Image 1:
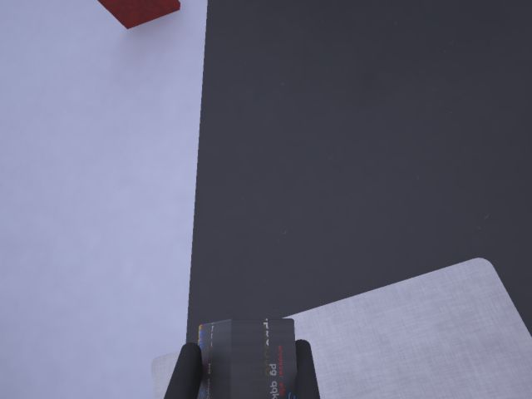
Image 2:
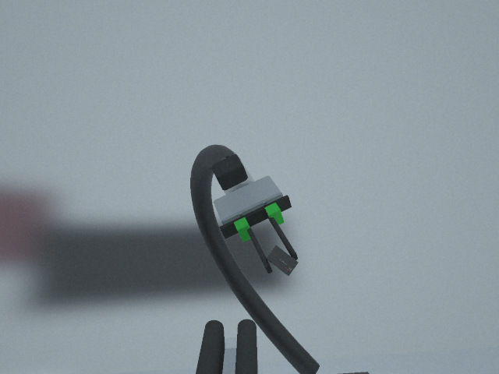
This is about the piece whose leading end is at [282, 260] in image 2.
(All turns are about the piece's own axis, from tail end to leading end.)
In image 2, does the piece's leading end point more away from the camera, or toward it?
Toward
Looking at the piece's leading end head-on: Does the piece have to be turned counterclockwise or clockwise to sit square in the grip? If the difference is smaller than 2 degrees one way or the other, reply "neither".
Clockwise
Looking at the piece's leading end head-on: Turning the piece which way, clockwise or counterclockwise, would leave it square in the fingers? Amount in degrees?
Clockwise, 27 degrees
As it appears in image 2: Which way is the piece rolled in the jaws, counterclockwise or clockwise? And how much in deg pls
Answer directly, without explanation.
Counterclockwise, 27 degrees
